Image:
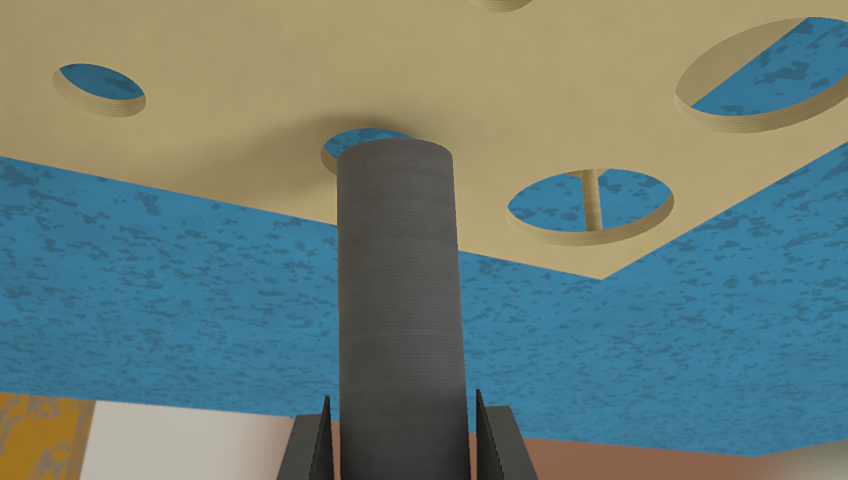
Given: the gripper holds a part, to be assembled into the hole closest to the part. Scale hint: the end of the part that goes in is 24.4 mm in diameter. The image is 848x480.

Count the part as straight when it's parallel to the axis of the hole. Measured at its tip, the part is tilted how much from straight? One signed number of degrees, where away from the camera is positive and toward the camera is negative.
-10°
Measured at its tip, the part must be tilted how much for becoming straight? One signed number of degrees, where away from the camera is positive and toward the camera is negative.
+10°
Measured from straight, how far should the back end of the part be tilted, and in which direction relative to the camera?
10°, toward the camera
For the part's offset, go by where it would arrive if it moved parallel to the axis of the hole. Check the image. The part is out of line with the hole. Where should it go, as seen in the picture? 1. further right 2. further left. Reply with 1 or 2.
2
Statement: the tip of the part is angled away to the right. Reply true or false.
false
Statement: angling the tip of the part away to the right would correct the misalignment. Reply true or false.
true
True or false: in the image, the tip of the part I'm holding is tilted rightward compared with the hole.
False
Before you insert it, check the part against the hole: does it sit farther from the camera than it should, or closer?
Closer
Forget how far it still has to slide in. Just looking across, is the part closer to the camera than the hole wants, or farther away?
closer
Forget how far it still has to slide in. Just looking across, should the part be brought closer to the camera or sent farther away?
farther away
